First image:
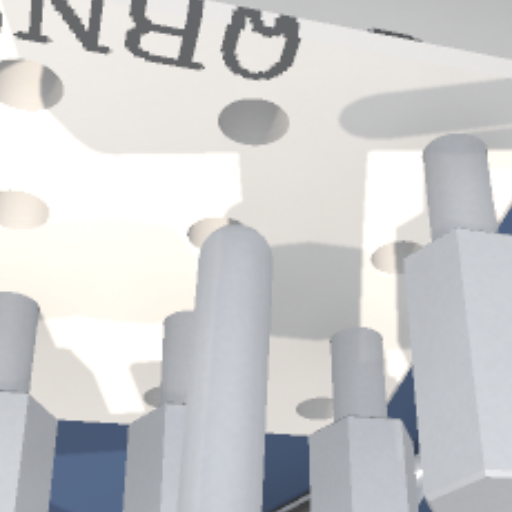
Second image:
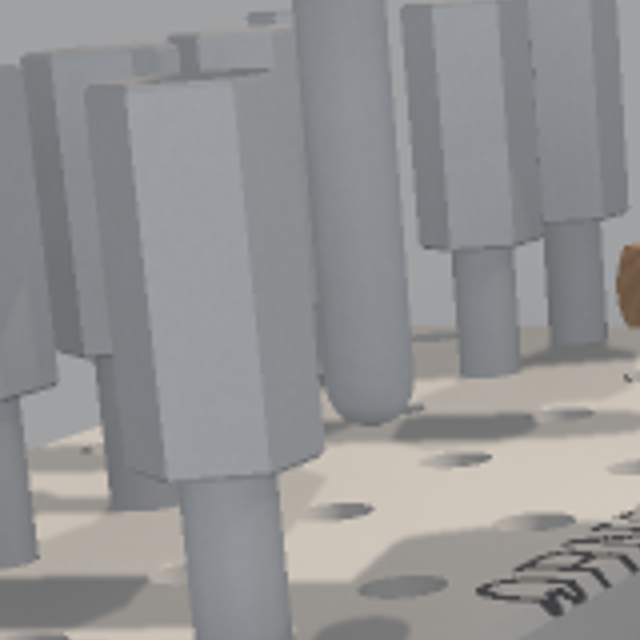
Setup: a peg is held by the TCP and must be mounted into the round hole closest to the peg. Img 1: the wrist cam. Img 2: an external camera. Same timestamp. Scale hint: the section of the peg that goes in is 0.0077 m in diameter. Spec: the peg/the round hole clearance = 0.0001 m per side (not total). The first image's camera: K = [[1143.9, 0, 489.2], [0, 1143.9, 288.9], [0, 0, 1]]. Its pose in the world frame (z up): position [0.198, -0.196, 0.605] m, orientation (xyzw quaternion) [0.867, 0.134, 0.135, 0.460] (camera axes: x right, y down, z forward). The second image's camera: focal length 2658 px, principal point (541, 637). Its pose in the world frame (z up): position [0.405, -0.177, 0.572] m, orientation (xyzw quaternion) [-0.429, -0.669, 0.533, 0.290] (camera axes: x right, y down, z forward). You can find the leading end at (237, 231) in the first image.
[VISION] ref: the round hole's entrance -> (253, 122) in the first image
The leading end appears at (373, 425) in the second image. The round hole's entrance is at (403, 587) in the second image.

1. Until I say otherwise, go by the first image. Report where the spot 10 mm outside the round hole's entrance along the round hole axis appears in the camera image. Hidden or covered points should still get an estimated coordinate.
(253, 192)

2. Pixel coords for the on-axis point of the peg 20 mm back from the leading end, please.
(226, 397)

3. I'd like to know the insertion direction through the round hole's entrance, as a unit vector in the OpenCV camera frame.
[-0.11, -0.83, 0.54]

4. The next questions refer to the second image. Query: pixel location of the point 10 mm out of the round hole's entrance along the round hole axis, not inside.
(393, 472)

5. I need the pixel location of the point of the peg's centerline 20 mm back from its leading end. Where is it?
(353, 186)

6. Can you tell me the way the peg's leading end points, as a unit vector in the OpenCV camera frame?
[0.07, 0.97, 0.22]

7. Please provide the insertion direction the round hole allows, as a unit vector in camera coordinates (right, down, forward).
[0.07, 0.96, 0.26]

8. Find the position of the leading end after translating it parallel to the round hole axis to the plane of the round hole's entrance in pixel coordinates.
(386, 581)

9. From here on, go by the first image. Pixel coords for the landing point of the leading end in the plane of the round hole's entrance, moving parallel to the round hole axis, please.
(238, 134)

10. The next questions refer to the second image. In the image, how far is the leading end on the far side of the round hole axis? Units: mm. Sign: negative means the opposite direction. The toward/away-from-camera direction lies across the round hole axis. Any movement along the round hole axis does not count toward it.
2.3

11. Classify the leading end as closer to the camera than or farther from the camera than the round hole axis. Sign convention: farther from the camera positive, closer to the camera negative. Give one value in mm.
2.3

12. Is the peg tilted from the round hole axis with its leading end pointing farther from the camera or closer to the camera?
closer

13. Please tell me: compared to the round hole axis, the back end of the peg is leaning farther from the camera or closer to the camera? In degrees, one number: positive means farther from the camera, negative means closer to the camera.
3

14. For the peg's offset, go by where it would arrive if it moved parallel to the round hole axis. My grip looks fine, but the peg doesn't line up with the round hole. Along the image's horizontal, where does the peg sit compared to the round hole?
To the left of it.
